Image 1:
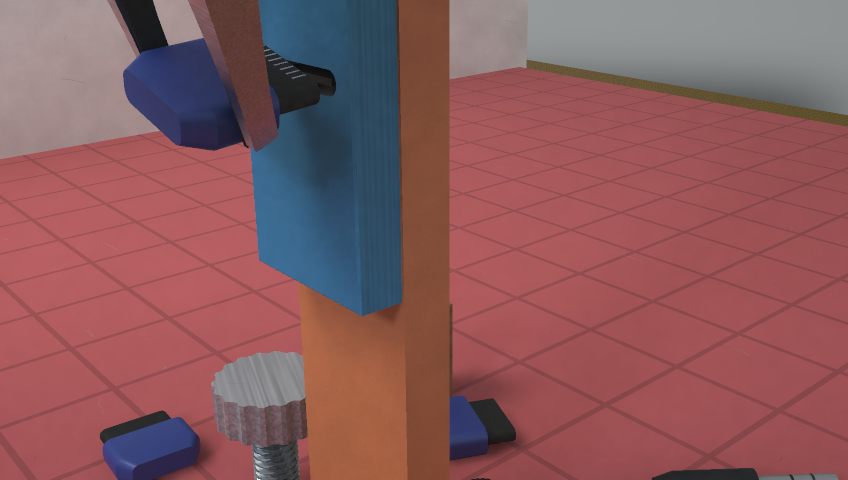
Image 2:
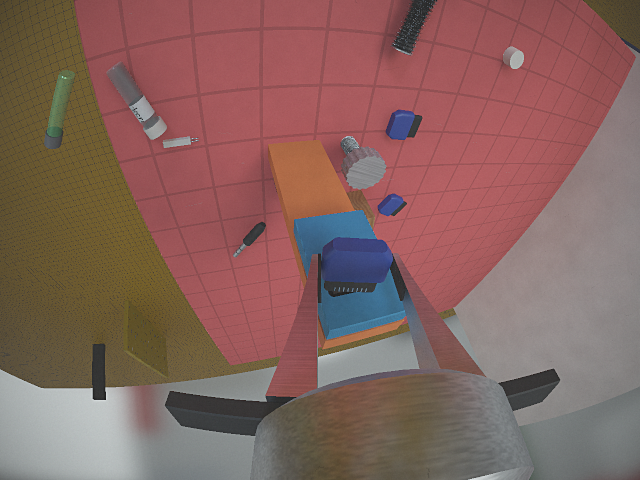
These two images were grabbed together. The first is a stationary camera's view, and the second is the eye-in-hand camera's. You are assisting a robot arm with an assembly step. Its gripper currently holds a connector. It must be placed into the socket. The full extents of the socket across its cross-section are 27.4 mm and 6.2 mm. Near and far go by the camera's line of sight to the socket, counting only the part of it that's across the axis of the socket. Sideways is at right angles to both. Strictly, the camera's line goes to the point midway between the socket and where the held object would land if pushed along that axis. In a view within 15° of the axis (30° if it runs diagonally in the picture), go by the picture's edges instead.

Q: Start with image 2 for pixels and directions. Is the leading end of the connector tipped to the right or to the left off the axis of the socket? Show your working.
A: Leading end at (349, 287)
30 mm back along its center line: (359, 249)
If it were straight, that would be at (362, 254)
The difference has a component of 4.4 px to the left
At about 2.24 px/mm, that's 4.4 / 2.24 = 2.0 mm
Its rear end leans asin(2.0 / 30) = 4° that way, so its leading end points to the right
Final answer: right
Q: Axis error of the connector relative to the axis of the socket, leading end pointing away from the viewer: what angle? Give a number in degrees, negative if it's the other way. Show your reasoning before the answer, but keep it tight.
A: Leading end at (349, 287)
30 mm back along its center line: (359, 249)
If it were straight, that would be at (362, 254)
The difference has a component of 3.7 px away from the viewer
At about 1.77 px/mm, that's 3.7 / 1.77 = 2.1 mm
Its rear end leans asin(2.1 / 30) = 4° that way, so its leading end points toward the viewer
Final answer: -4
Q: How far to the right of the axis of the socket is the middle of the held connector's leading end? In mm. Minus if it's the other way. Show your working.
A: Leading end at (349, 287), socket at (351, 287)
Gap along the axis ≈ 6.7 mm
Pushed straight in, it lands at (347, 293)
Its miss has a component of 2.4 px to the left
Scale that way ≈ 1.82 px/mm
Offset = 2.4 / 1.82 = 1.3 mm
Final answer: -1.3
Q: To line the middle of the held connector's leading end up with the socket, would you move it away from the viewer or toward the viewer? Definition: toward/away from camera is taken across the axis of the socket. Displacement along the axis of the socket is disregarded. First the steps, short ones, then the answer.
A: Image 2: leading end at (349, 287), socket at (351, 287)
Image 1: leading end at (286, 71), socket at (302, 76)
Let g be the gap along the axis, d the offset away from image 2's camera, and s the offset to the right in image 2
s ≈ -1.3 mm
In image 2 it looks -0.3 mm out along the axis: 0.52 g + 0.86 d + 0.01 s = -0.3
In image 1 it looks 3.4 mm out along the axis: 0.85 g + 0.41 d + 0.34 s = 3.4
Solving: g = 6.6 mm, d = -4.3 mm
Final answer: away
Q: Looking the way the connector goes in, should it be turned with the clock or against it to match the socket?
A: Against it
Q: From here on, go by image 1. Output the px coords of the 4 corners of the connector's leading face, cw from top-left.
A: (254, 36), (321, 84), (319, 107), (253, 58)
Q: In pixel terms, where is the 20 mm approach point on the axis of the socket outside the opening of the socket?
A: (226, 88)
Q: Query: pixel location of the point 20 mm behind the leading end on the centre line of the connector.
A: (208, 91)
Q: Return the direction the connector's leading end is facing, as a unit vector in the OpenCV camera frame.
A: [0.75, -0.33, 0.57]
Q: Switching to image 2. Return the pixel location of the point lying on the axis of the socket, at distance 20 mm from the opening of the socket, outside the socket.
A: (359, 268)
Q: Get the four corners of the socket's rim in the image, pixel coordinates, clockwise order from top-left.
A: (327, 288), (372, 278), (375, 287), (330, 297)
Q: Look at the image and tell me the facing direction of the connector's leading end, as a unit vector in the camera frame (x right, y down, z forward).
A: [-0.07, 0.68, 0.73]
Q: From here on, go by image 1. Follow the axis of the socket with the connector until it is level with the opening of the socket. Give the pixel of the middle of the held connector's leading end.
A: (310, 67)
